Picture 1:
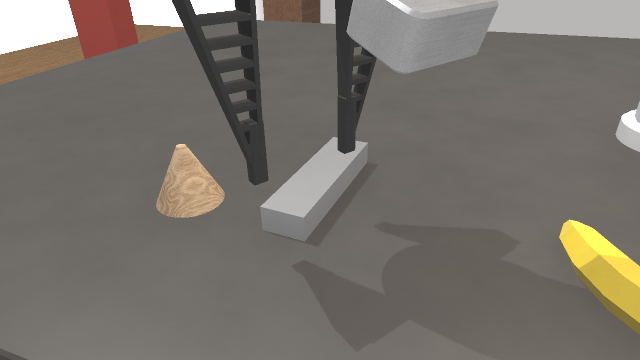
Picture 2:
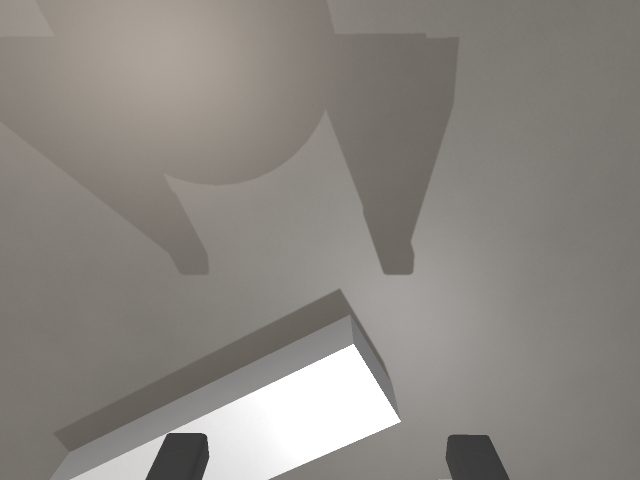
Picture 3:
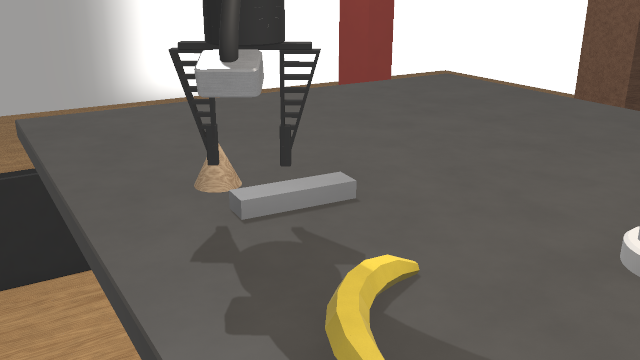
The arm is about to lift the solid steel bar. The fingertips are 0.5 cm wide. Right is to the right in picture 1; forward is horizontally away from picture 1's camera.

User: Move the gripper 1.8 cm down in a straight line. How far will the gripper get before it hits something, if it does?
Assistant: All the way
